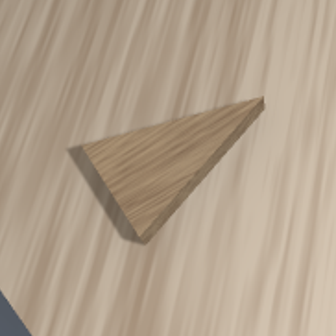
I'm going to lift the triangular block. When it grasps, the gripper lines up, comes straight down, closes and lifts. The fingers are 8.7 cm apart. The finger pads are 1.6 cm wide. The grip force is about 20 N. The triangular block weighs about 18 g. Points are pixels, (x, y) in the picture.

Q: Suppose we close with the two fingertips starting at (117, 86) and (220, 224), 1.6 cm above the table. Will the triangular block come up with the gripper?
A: No
